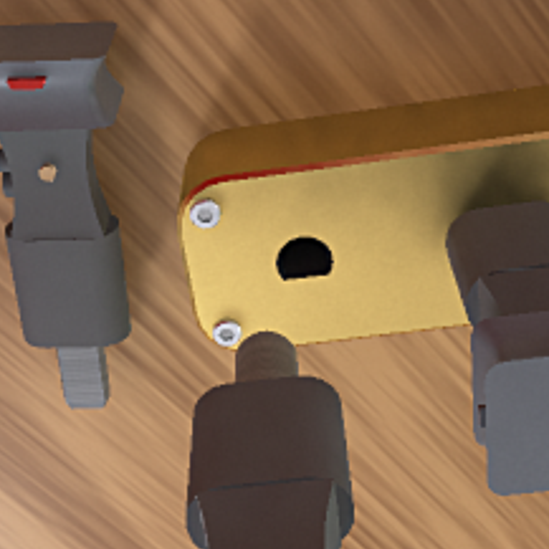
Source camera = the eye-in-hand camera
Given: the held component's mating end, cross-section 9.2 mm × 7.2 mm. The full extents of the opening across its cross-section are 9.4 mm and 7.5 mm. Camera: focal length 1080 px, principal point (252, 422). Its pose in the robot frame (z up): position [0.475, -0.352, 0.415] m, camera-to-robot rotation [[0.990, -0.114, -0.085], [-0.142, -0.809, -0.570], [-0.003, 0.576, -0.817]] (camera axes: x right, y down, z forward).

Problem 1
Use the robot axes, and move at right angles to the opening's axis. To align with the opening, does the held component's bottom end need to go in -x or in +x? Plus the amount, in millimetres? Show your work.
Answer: Move right ≈ 6.7 mm, along [1.00, -0.08, 0.00]
Move away from the camera ≈ 0.2 mm, along [-0.08, -1.00, 0.00]
x: 6.7 × 1.0 + 0.2 × -0.08 = 6.7 mm
Final answer: 6.7 mm +x
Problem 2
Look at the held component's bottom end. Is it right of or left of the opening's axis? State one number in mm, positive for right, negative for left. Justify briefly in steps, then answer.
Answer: Tip at (266, 351), opening at (304, 262)
Gap along the axis ≈ 28.9 mm
Pushed straight in, it lands at (265, 263)
Its miss has a component of 39.5 px left
Scale that way ≈ 5.87 px/mm
Offset = 39.5 / 5.87 = 6.7 mm
Final answer: -6.7
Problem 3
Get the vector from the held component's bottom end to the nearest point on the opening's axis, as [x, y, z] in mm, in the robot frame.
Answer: [6.7, -0.8, 0.0]
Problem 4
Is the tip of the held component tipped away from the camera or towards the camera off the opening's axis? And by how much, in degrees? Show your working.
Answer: If it were straight, the held component would be seen about 31° from end-on
It's seen about 32° from end-on
Its tail end leans 32 - 31 = 1° away from the camera, so its tip points towards the camera
Final answer: 1 degree towards
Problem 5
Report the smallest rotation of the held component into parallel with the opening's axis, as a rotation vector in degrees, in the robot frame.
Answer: [0, 0, 0]
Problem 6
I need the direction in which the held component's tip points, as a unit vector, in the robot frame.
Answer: [0.00, 0.00, -1.00]
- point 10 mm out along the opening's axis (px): (306, 290)
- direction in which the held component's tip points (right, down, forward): [0.00, -0.58, 0.81]
